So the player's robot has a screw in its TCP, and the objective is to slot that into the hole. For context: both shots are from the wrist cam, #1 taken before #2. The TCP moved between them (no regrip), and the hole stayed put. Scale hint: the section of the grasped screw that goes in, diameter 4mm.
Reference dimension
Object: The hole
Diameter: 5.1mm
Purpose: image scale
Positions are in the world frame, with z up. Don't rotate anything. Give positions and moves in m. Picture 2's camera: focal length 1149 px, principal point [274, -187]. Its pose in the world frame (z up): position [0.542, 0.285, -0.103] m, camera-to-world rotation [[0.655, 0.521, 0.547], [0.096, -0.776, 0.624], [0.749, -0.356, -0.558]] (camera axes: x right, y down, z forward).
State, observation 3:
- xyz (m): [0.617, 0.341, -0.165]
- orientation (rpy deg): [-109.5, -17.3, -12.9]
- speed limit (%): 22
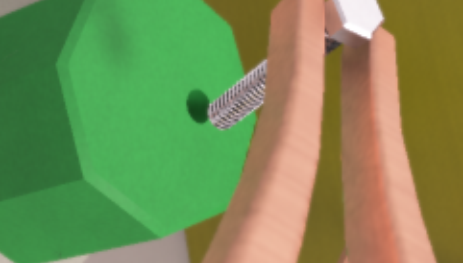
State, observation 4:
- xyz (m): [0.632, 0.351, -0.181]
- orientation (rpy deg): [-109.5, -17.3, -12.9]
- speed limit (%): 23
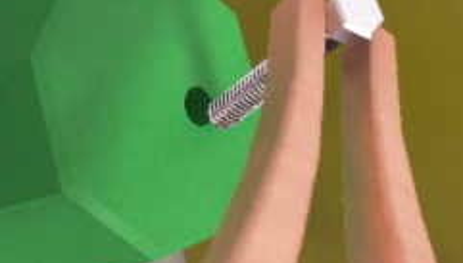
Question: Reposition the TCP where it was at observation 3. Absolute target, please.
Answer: [0.617, 0.341, -0.165]
